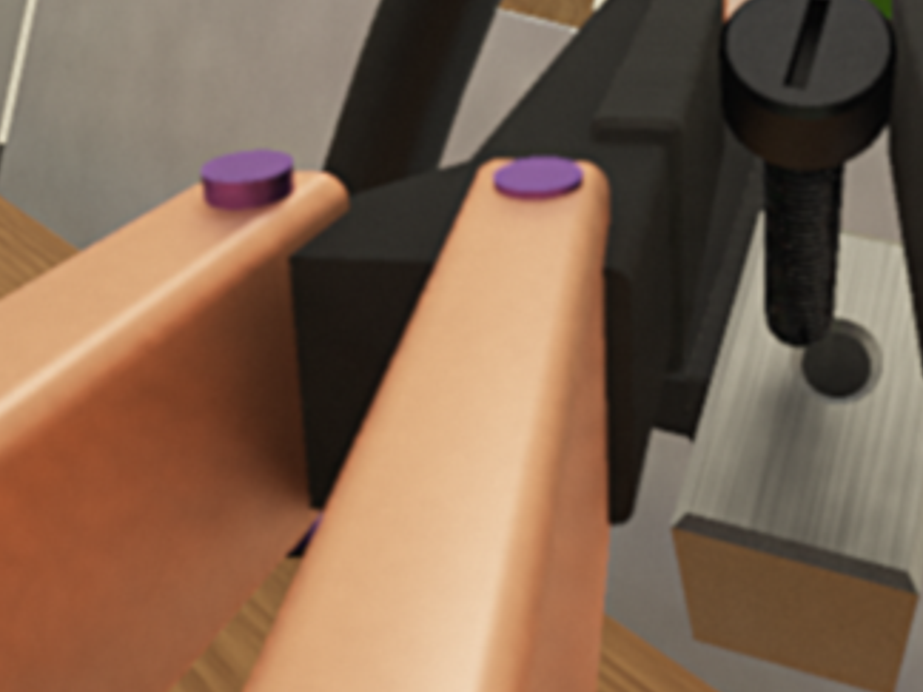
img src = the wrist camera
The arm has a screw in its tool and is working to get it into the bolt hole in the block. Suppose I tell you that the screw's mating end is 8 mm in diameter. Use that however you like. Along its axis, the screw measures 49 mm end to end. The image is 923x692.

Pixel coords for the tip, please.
(799, 317)
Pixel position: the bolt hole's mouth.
(836, 360)
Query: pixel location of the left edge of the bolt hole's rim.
(801, 357)
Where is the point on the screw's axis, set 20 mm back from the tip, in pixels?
(802, 222)
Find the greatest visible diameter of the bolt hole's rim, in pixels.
72
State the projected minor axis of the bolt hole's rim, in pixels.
66
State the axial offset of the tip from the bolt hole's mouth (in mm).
10
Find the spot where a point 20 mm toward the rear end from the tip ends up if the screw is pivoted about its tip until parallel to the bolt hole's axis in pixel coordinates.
(800, 226)
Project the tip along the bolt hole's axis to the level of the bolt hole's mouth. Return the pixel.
(798, 357)
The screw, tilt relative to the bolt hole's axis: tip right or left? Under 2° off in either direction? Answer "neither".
neither
